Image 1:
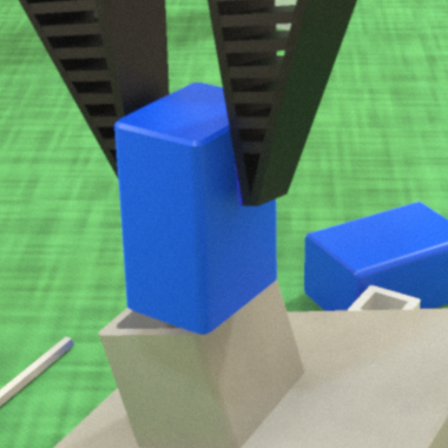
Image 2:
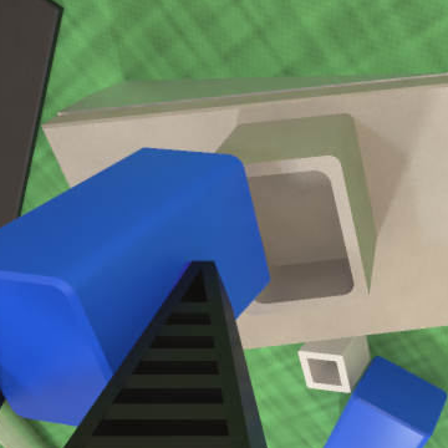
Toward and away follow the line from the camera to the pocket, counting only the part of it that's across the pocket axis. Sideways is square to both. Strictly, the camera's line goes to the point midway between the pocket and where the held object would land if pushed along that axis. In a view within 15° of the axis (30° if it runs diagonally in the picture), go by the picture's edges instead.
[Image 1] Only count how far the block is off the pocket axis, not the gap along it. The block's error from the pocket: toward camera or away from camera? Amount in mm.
Toward camera, 19 mm.
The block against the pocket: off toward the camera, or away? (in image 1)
toward the camera
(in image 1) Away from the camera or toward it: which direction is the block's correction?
Away from the camera.
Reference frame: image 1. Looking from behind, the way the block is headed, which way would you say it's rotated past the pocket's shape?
Clockwise.
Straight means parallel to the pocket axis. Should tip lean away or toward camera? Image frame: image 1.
toward
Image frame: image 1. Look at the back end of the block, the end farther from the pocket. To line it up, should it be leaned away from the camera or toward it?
Away
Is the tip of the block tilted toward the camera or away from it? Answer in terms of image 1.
away
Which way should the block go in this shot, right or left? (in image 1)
It should go left.
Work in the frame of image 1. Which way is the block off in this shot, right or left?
It's off to the right.
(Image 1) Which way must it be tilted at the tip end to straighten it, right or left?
right
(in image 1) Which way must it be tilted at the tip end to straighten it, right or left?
right
